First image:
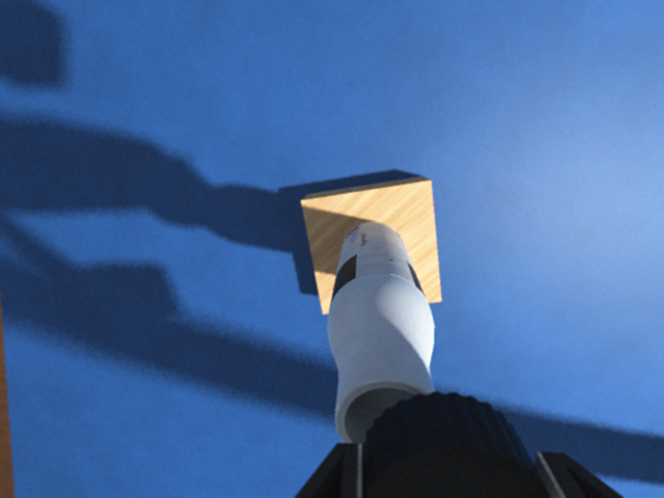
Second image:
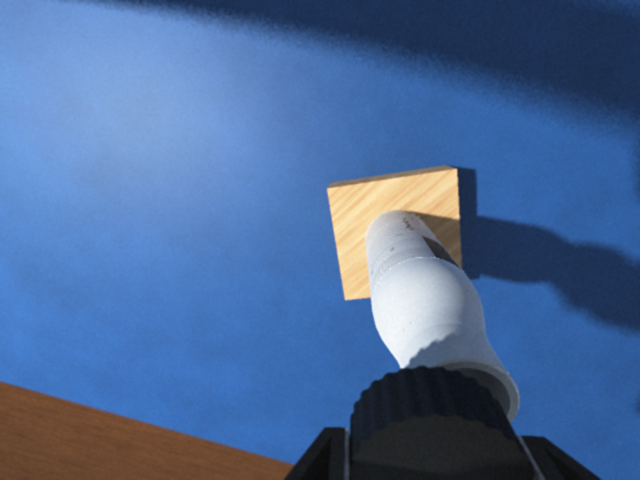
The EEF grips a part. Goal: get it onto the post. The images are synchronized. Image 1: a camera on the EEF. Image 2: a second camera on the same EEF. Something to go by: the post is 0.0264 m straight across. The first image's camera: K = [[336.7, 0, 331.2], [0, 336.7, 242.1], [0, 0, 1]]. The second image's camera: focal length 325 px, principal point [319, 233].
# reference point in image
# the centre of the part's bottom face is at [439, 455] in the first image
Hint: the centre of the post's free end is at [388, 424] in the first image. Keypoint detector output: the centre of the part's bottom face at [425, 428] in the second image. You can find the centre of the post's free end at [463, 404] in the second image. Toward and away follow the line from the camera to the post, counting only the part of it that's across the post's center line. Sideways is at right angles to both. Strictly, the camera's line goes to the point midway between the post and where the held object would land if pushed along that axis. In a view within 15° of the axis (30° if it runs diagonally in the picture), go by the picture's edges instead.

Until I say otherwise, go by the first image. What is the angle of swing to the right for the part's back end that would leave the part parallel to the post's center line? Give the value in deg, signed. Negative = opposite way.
-1
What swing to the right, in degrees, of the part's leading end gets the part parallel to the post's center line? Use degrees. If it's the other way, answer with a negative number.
1
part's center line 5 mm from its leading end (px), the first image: [444, 477]
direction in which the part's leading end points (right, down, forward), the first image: [0.08, -0.29, 0.95]
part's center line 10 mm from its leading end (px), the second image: [435, 472]
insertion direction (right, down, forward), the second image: [0.10, -0.29, 0.95]
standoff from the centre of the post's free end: 8 mm
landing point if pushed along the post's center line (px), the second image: [419, 401]
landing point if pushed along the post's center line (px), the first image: [432, 426]
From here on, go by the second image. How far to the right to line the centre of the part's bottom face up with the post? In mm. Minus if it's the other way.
10
